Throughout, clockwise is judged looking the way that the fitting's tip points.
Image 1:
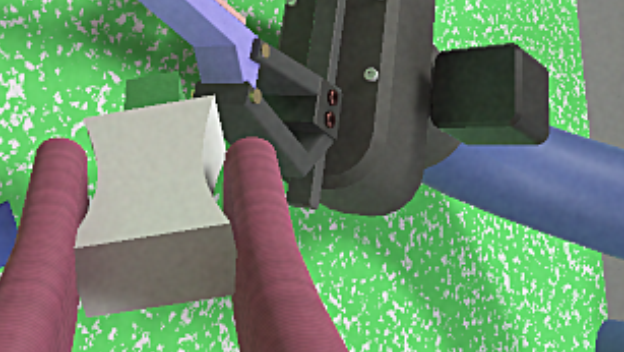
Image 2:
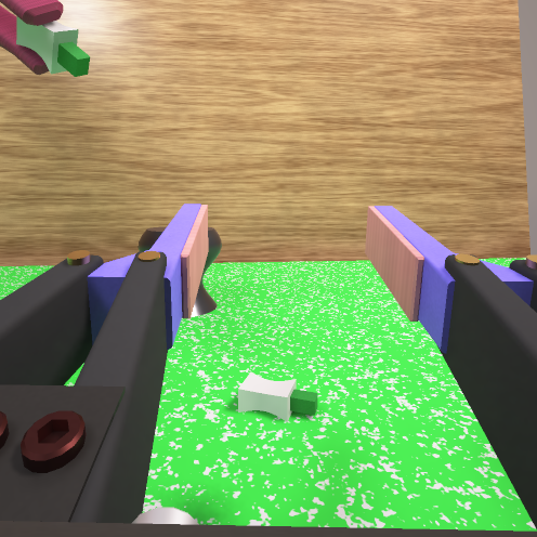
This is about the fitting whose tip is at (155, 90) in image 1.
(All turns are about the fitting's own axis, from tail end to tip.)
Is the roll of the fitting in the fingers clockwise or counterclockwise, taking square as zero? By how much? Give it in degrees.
Counterclockwise, 12°
